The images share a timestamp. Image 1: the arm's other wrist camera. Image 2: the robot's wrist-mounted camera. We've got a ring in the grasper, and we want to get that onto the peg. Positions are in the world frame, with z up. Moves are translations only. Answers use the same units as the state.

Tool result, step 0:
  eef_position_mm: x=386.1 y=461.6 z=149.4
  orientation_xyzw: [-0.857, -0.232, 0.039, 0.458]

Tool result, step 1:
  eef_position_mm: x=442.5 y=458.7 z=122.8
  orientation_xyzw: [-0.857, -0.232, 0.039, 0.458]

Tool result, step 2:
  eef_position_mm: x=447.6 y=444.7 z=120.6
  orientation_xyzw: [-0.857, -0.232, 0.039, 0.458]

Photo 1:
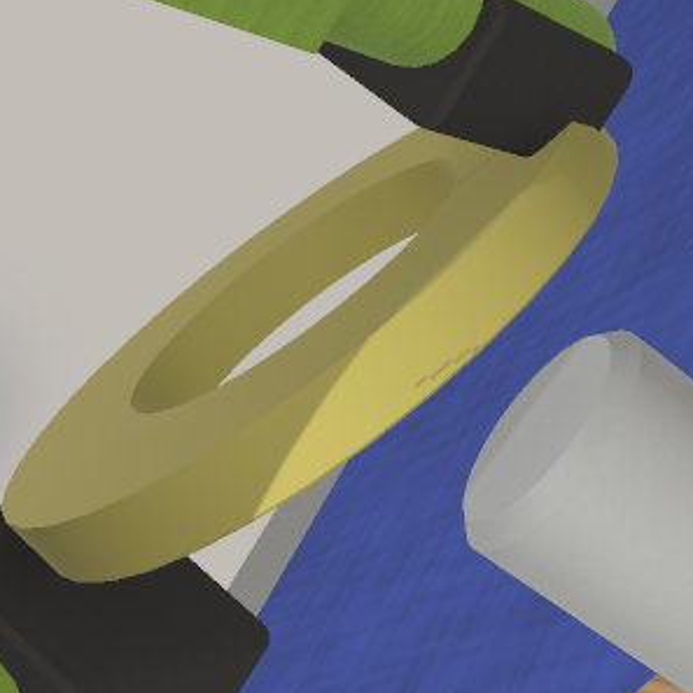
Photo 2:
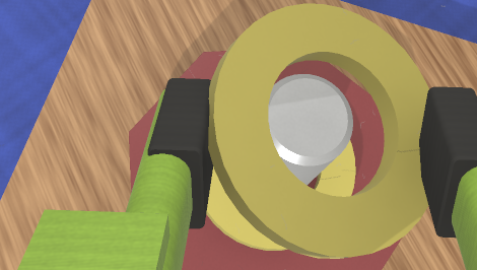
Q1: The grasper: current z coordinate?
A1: 120.6 mm
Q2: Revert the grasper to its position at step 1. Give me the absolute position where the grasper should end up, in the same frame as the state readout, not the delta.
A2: x=442.5 y=458.7 z=122.8
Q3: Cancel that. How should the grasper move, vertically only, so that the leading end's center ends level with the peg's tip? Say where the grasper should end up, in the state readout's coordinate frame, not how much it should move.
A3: x=447.6 y=444.7 z=98.7
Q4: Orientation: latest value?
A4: [-0.857, -0.232, 0.039, 0.458]
